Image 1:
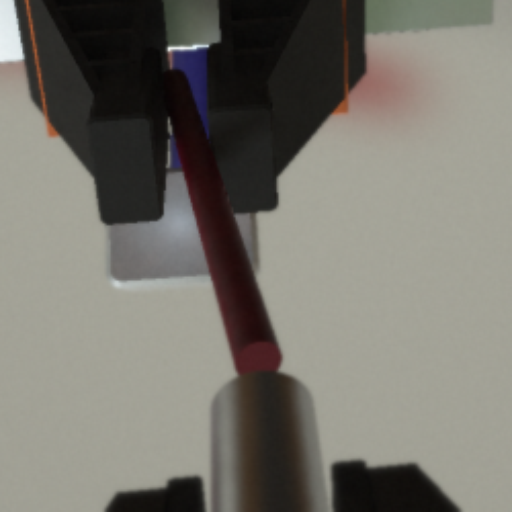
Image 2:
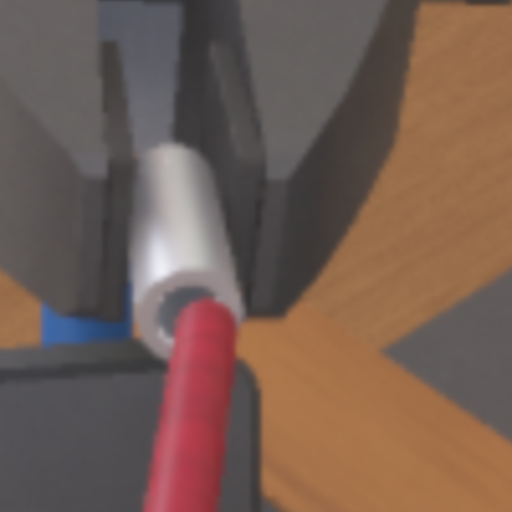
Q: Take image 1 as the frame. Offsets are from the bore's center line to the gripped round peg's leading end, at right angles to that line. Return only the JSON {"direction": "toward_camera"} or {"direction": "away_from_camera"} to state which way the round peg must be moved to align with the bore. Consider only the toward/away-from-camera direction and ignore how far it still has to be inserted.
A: {"direction": "toward_camera"}

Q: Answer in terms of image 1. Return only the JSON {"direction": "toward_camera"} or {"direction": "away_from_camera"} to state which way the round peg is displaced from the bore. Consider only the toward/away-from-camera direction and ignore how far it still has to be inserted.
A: {"direction": "away_from_camera"}

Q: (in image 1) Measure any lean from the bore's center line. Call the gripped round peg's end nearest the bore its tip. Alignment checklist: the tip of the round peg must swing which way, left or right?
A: left

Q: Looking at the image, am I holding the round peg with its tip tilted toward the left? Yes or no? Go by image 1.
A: No

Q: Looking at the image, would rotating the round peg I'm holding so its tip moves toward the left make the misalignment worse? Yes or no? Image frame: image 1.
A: No
